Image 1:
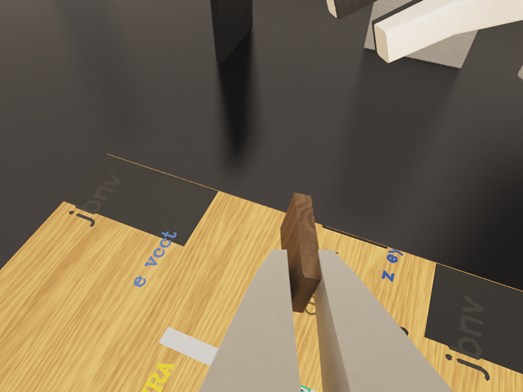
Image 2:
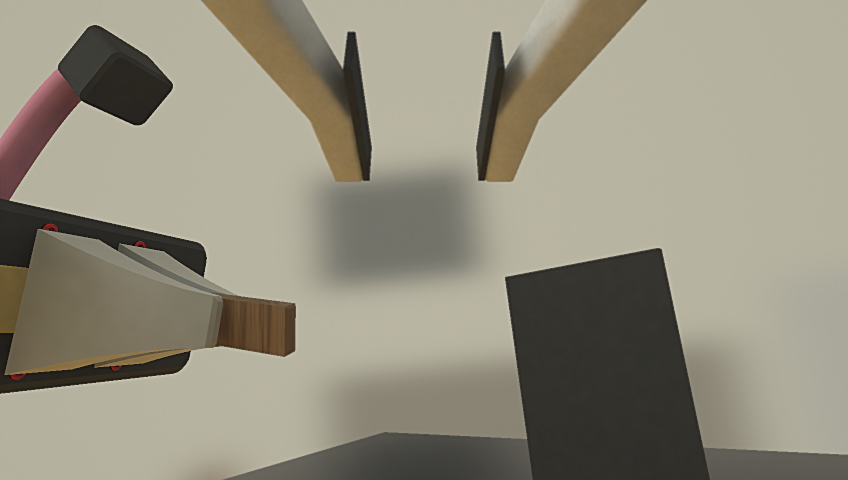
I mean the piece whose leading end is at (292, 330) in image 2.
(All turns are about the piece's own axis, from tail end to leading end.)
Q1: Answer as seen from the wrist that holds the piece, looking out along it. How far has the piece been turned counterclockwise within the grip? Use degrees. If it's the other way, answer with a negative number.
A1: -15
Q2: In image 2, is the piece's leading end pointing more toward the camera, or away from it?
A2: toward
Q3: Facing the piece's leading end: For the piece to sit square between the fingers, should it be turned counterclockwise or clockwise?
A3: clockwise
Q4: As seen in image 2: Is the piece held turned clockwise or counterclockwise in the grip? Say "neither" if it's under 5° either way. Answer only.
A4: counterclockwise
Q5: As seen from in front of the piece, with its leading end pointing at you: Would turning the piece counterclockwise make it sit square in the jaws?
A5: no
